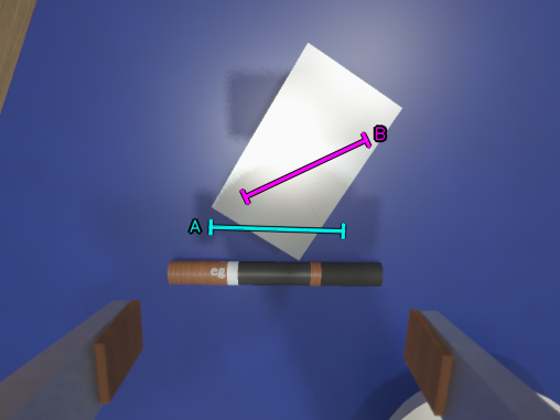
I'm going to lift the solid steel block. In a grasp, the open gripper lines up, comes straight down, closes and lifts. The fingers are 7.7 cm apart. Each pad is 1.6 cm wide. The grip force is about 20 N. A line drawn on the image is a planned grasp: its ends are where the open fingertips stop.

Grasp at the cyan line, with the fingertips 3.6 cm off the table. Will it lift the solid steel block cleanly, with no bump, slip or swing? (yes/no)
no
